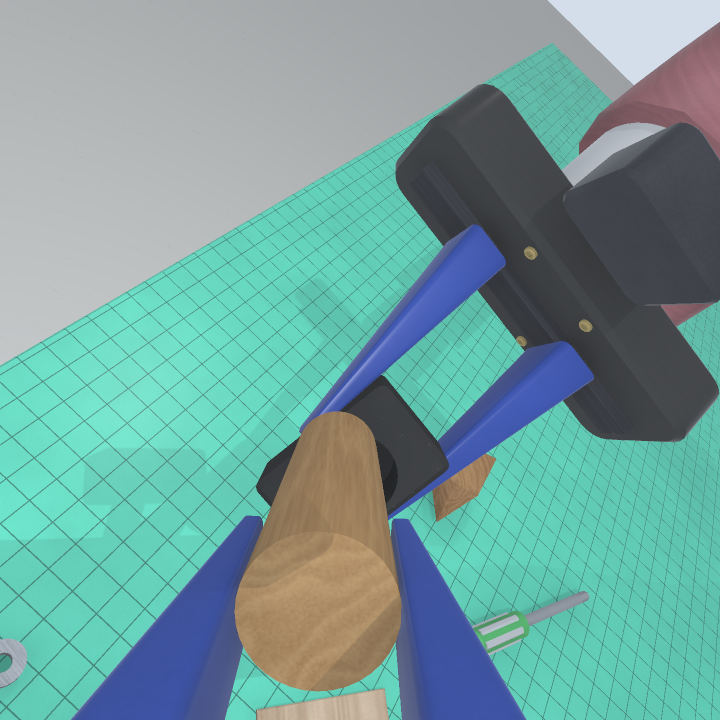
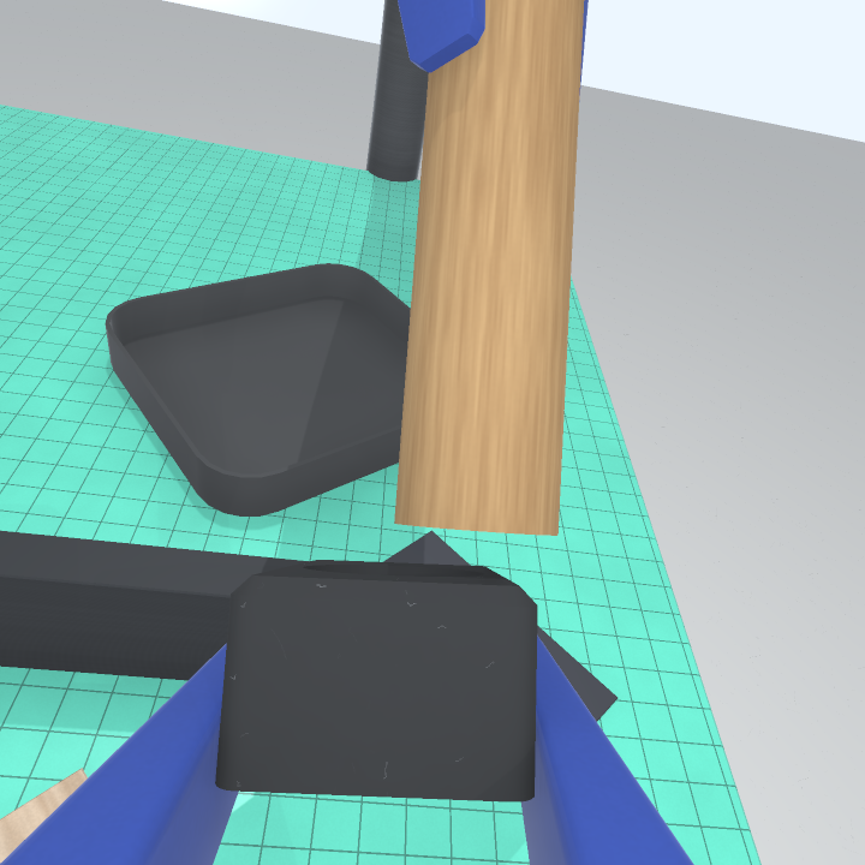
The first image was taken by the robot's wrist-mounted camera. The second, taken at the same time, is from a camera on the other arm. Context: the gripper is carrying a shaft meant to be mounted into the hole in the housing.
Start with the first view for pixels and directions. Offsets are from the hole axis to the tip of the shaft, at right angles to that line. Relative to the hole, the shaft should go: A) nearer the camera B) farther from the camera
B

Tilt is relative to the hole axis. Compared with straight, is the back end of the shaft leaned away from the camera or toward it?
Toward the camera

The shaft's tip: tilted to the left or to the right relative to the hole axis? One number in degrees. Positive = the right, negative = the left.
0

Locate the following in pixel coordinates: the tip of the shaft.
(337, 450)

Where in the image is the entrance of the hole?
(355, 476)

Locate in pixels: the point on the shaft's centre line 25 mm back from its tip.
(334, 473)

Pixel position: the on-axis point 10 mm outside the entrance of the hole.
(355, 487)

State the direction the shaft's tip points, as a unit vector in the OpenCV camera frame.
[-0.01, -0.09, 1.00]

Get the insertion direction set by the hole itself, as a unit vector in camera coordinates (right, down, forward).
[-0.01, -0.13, 0.99]

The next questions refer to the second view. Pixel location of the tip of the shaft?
(475, 529)

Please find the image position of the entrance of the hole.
(394, 570)

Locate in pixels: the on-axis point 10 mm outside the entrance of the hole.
(397, 504)

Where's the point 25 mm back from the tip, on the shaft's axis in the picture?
(485, 366)

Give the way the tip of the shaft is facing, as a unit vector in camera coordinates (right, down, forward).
[-0.07, 0.99, -0.12]

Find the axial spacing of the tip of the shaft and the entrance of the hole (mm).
6.7 mm

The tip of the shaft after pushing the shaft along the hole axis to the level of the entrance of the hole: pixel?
(474, 574)

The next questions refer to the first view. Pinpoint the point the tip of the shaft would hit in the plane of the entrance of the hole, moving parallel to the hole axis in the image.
(337, 444)

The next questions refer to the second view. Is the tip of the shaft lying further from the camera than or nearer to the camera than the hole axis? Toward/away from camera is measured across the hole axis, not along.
Nearer

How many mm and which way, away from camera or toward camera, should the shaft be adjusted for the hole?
2.1 mm away from the camera.

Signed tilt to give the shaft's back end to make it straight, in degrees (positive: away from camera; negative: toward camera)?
+2°

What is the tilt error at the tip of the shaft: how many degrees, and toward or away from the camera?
2° away from the camera
